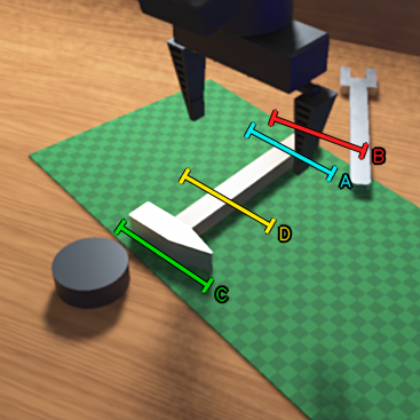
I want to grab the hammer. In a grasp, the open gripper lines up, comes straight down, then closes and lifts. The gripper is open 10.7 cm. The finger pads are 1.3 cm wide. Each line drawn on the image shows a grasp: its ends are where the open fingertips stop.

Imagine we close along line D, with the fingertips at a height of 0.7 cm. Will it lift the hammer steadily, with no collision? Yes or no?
Yes
